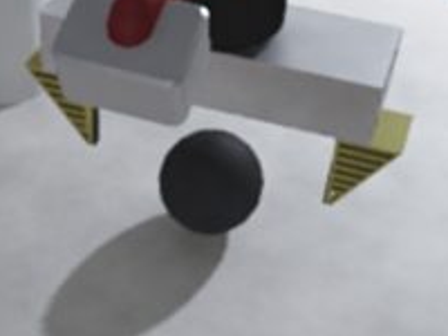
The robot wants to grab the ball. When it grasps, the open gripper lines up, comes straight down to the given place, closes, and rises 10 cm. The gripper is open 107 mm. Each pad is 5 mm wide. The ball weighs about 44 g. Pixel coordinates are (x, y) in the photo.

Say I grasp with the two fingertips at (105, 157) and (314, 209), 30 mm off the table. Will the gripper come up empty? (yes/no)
no
